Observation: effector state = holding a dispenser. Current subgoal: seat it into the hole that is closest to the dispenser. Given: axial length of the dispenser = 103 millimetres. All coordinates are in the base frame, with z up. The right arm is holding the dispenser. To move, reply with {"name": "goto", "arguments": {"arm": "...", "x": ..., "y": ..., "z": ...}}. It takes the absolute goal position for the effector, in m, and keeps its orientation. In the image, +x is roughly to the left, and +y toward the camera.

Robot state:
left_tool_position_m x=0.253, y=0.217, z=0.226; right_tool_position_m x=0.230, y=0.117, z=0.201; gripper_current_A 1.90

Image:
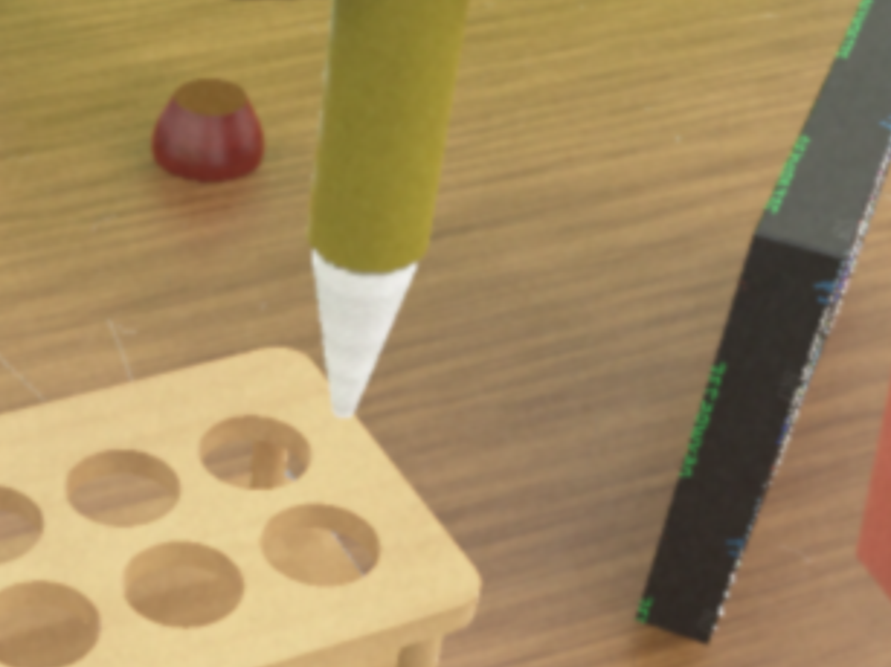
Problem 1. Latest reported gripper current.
1.90 A
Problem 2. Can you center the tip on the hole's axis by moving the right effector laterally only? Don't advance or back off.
{"name": "goto", "arguments": {"arm": "right", "x": 0.230, "y": 0.116, "z": 0.201}}
